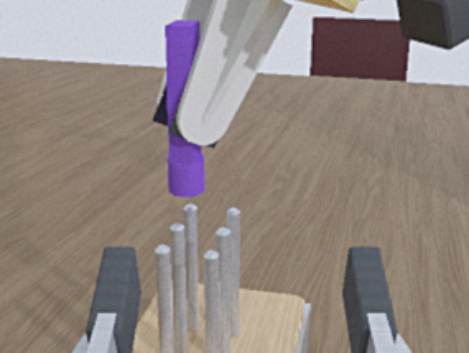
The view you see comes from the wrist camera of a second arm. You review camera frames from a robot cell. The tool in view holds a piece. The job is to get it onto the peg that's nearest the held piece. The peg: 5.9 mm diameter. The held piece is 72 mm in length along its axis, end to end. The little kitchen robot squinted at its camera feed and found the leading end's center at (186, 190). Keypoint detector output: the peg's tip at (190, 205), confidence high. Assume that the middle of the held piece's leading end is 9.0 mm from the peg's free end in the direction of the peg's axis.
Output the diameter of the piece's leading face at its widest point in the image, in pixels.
36 px

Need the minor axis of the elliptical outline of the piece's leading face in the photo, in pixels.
14 px

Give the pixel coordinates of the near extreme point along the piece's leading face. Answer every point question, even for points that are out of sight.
(186, 197)

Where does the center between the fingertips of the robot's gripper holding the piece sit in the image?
(182, 134)

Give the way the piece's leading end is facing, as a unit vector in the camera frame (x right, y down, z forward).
[-0.01, 0.94, 0.35]

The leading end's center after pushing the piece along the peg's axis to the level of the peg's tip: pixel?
(187, 209)

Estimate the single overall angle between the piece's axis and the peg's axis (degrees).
0°
